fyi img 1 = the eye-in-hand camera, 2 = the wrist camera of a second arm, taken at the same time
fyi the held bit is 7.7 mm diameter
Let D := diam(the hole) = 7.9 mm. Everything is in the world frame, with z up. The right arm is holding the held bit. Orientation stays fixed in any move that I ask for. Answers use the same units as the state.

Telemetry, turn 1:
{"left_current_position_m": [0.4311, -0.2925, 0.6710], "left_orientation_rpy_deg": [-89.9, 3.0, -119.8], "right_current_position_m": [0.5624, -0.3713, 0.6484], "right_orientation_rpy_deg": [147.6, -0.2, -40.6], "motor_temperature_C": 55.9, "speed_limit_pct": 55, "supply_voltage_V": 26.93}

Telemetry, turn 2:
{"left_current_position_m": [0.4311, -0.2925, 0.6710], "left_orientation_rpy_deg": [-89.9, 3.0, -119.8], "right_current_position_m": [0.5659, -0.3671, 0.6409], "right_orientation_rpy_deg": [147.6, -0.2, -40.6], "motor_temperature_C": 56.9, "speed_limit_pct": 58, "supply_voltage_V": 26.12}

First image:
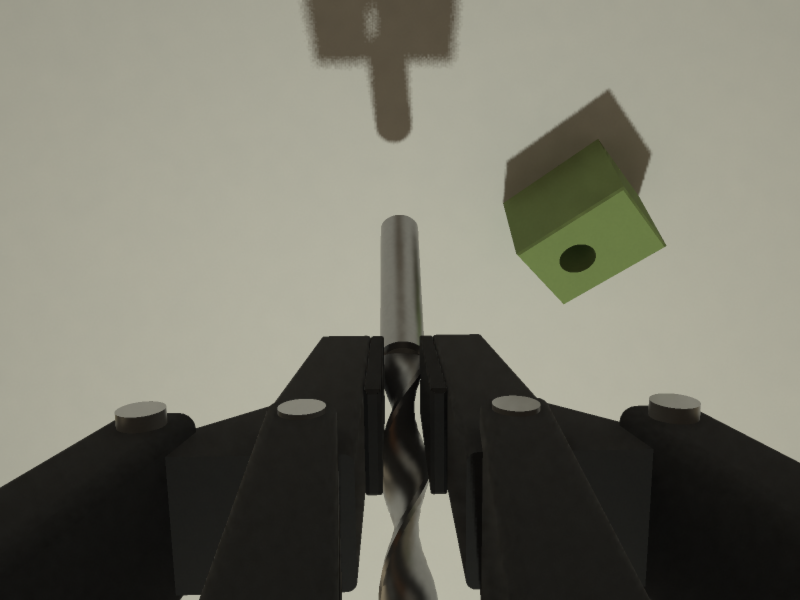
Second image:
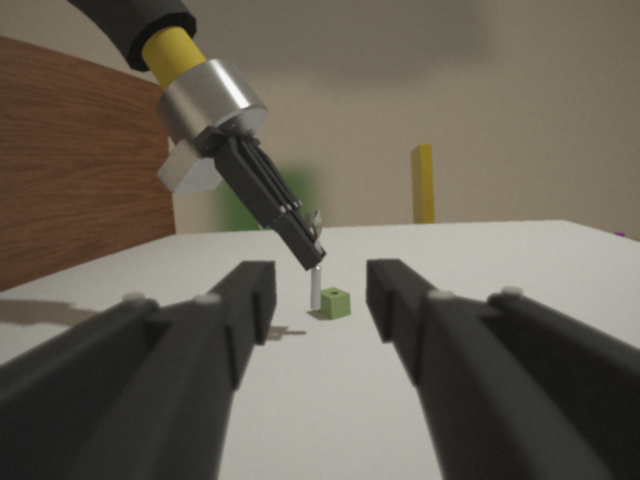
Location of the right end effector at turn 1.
[0.5624, -0.3713, 0.6484]
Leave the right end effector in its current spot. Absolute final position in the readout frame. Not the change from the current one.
[0.5659, -0.3671, 0.6409]
